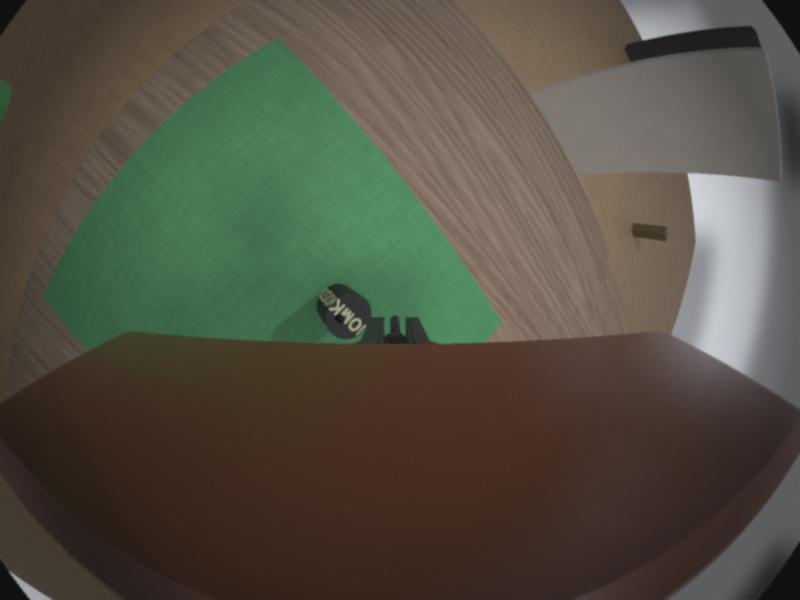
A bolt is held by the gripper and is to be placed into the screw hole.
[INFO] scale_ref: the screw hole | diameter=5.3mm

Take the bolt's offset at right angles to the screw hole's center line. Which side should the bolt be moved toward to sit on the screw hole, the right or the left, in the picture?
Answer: left
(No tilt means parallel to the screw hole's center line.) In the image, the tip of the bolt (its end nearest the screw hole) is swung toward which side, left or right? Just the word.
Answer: right
